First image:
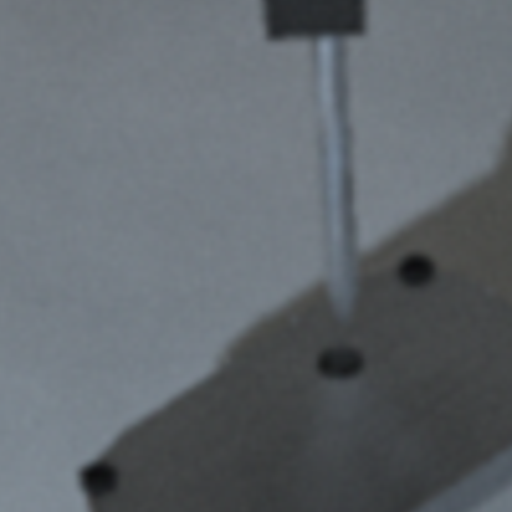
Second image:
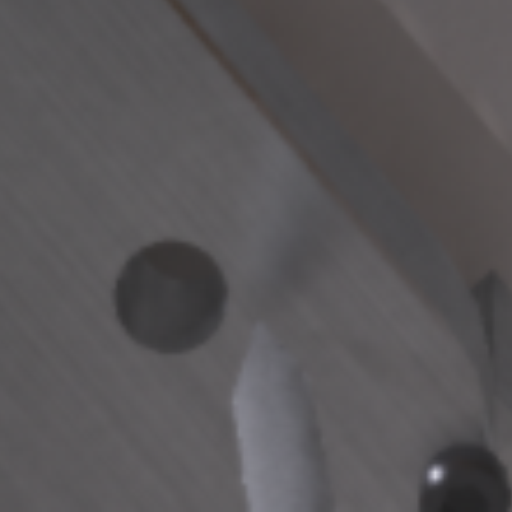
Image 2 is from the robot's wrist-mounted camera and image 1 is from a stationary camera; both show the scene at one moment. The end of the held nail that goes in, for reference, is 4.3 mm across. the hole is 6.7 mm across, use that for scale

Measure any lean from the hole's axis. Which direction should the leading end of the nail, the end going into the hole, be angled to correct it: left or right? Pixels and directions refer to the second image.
right
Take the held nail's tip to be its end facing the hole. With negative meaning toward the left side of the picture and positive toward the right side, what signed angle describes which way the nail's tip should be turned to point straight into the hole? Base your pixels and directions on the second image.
+11°
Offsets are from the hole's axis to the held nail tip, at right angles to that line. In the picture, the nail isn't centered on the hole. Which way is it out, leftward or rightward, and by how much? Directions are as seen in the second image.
Rightward, 5.5 mm
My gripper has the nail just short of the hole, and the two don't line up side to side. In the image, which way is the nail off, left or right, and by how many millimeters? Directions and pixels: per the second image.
Right, 5.5 mm
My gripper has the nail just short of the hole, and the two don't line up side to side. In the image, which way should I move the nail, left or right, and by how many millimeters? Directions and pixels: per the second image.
Left, 5.5 mm
